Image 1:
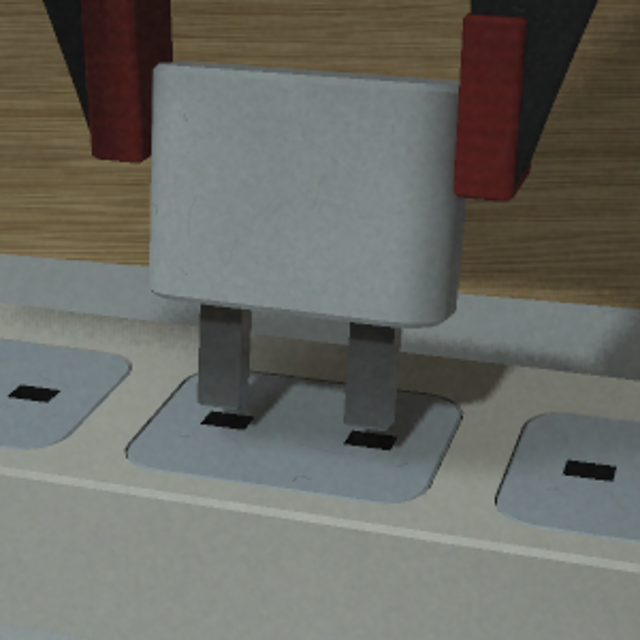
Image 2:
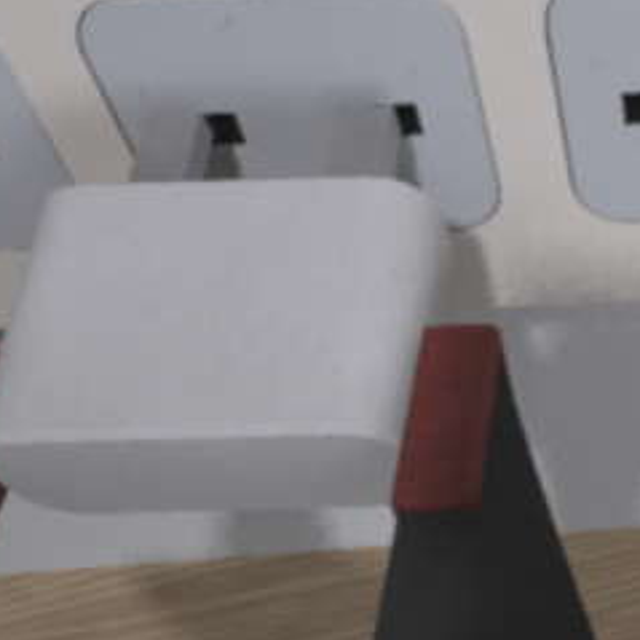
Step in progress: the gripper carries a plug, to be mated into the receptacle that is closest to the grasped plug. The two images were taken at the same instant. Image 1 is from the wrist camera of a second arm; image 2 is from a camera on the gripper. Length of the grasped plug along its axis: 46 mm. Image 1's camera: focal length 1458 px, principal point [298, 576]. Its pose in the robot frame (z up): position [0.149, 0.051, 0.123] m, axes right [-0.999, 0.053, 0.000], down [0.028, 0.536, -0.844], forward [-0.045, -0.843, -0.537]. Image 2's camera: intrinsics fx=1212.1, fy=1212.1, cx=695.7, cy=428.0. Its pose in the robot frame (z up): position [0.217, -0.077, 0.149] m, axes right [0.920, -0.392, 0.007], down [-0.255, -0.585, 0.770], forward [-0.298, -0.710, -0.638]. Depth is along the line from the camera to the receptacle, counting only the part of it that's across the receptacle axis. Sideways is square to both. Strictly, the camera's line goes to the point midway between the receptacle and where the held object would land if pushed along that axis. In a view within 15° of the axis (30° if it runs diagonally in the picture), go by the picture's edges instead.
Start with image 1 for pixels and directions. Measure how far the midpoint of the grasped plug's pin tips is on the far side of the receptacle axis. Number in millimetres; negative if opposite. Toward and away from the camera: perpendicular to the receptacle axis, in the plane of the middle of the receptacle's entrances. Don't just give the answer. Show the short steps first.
Image 1: leading end at [294, 415], receptacle at [298, 430]
Image 2: leading end at [274, 117], receptacle at [301, 125]
Let g be the gap along the axis, d the offset away from image 1's camera, and s the offset to the right in image 1
s ≈ -0.5 mm
In image 1 it looks 2.1 mm out along the axis: 0.89 g + 0.45 d = 2.1
In image 2 it looks -3.0 mm across the axis (right is positive): 0.74 d - 0.67 s = -3.0
Solving: g = 4.6 mm, d = -4.5 mm
So: -4.5

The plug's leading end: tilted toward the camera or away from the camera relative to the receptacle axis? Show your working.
If it were straight, the plug would be seen about 64° from end-on
It's seen about 75° from end-on
Its back end leans 75 - 64 = 11° away from the camera, so its leading end points toward the camera
So: Toward

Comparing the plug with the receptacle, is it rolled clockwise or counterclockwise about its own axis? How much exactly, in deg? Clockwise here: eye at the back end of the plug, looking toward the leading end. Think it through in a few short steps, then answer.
Across its leading end, its midline runs from [202, 402] to [390, 429]
Matched to the receptacle, that would run from [201, 403] to [391, 428]
So it's rolled about 2° clockwise
So: Clockwise, 2°

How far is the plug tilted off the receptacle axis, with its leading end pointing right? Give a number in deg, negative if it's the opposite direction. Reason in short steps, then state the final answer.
Leading end at [294, 415]
30 mm back along its center line: [306, 200]
If it were straight, that would be at [294, 209]
The difference has a component of 12.4 px right
At about 7.51 px/mm, that's 12.4 / 7.51 = 1.7 mm
Its back end leans asin(1.7 / 30) = 3° that way, so its leading end points left
So: -3
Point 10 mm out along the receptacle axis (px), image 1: [298, 367]
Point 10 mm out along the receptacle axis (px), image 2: [284, 177]
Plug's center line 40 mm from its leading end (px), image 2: [218, 420]
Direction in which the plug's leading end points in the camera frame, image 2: [-0.02, -0.88, 0.47]
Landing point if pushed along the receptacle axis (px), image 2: [283, 93]
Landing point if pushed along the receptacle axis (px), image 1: [294, 444]

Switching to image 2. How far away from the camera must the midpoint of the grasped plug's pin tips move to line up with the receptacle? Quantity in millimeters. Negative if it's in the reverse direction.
3.4

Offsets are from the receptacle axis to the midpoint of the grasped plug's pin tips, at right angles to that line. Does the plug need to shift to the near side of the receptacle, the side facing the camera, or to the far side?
far
